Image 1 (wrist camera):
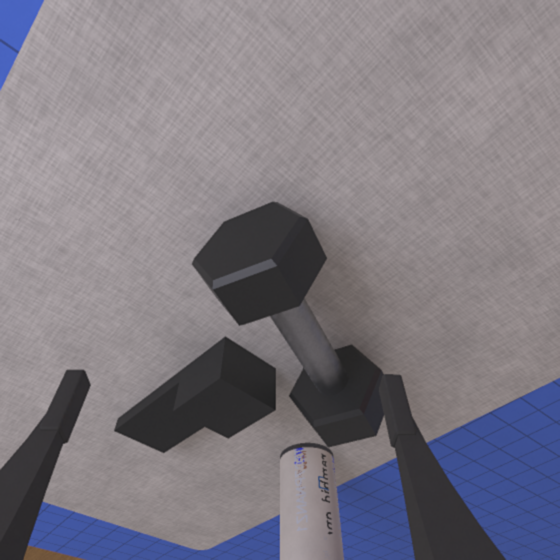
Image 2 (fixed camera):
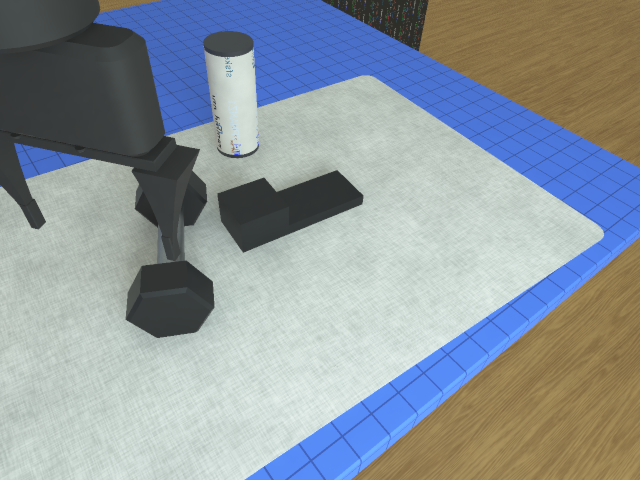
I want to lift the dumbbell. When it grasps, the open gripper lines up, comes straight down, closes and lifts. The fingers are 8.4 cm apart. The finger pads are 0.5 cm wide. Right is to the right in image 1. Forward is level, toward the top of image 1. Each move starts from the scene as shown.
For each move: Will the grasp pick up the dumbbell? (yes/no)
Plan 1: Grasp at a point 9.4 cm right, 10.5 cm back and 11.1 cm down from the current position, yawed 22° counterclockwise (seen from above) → no
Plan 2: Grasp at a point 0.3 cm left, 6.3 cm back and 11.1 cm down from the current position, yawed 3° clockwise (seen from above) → no
